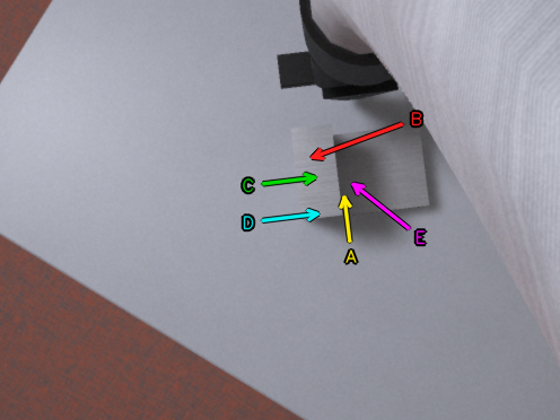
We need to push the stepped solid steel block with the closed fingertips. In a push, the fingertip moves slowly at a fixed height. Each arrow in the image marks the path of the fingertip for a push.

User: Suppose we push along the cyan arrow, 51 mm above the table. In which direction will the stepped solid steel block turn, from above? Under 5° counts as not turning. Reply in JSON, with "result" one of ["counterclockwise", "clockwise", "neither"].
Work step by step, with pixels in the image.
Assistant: The push goes from (263, 220) to (317, 213).
In the image, it goes mostly right.
The center of mass is at (340, 173).
The push's line passes below the center of mass.
Pushing right, below the center of mass, turns it counterclockwise.
Answer: {"result": "counterclockwise"}
